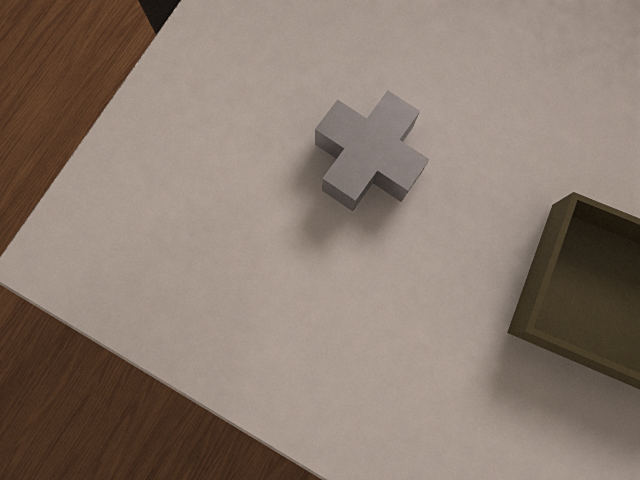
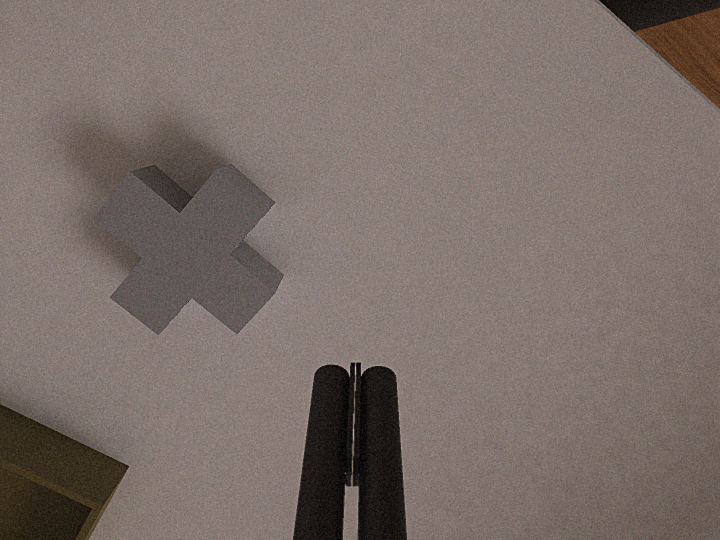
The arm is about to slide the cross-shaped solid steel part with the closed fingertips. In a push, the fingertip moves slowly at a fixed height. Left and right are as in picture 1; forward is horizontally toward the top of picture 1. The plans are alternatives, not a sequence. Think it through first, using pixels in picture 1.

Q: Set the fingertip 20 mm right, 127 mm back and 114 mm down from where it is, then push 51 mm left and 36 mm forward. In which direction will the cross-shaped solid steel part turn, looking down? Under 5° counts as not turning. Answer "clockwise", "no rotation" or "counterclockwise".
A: Center of mass: (369, 151)
Path: (396, 229) to (321, 178)
Looking along the push, its line passes 34 mm left of the center of mass.
Pushing on the left turns it clockwise.
Answer: clockwise

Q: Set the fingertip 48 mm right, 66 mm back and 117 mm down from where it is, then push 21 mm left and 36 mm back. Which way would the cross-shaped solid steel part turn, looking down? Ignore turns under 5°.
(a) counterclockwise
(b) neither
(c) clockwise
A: Center of mass: (369, 151)
Path: (432, 146) to (404, 195)
Looking along the push, its line passes 36 mm left of the center of mass.
Pushing on the left turns it clockwise.
Answer: c
